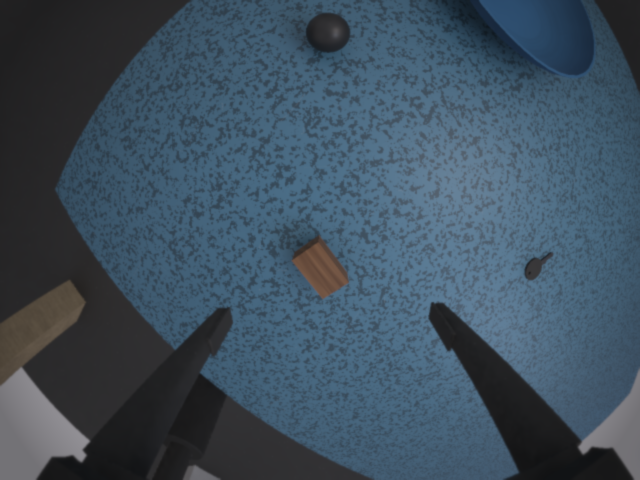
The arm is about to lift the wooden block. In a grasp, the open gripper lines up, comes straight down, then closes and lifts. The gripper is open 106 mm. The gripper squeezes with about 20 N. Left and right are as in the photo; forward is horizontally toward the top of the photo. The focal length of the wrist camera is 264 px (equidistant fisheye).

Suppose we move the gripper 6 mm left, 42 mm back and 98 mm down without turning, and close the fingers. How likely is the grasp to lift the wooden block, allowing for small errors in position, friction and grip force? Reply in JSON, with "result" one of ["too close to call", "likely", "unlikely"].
{"result": "unlikely"}
